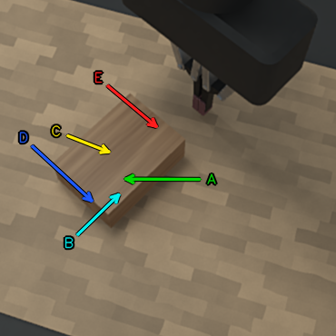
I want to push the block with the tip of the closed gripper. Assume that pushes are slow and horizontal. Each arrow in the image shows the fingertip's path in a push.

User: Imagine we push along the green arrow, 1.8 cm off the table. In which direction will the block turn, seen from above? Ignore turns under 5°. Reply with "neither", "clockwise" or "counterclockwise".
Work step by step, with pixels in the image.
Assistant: The push goes from (199, 179) to (125, 178).
In the image, it goes mostly left.
The center of mass is at (120, 159).
The push's line passes below the center of mass.
Pushing left, below the center of mass, turns it clockwise.
Answer: clockwise
